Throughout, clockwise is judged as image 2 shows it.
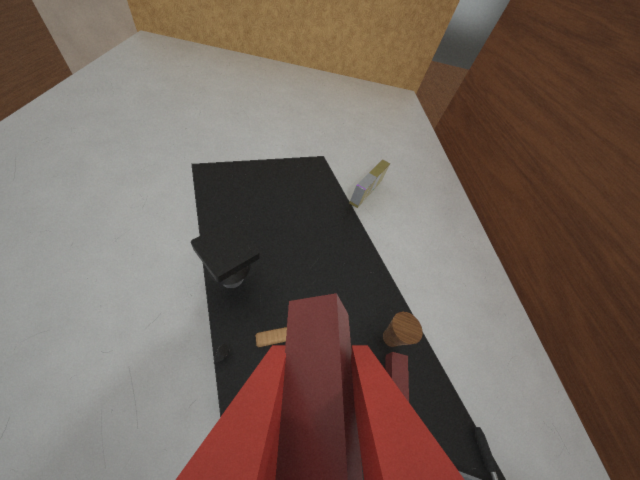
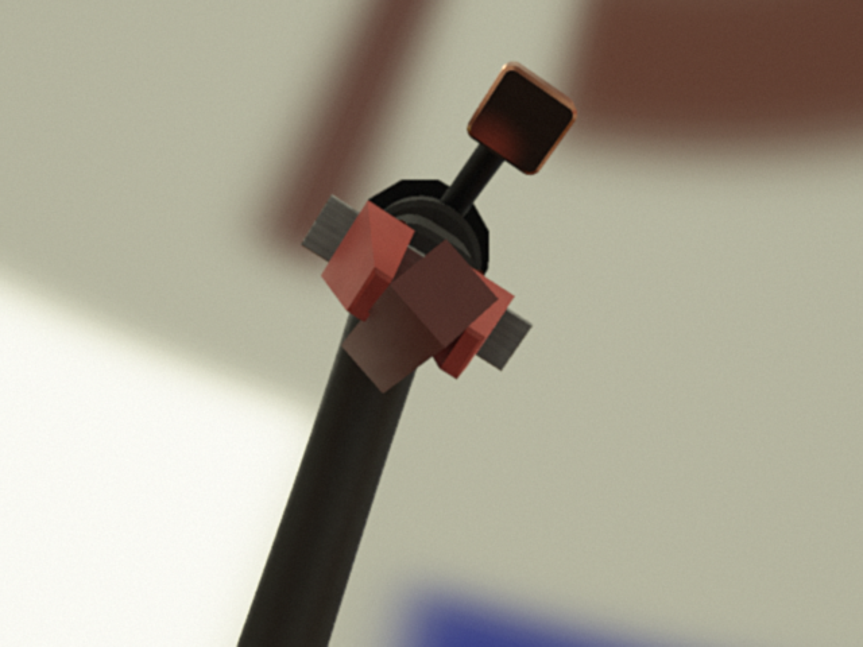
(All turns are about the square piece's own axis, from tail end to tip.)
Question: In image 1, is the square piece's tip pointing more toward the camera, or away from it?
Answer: Away
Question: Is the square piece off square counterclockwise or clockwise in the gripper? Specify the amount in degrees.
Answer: 18° clockwise
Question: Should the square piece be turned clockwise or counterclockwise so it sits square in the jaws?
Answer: Counterclockwise
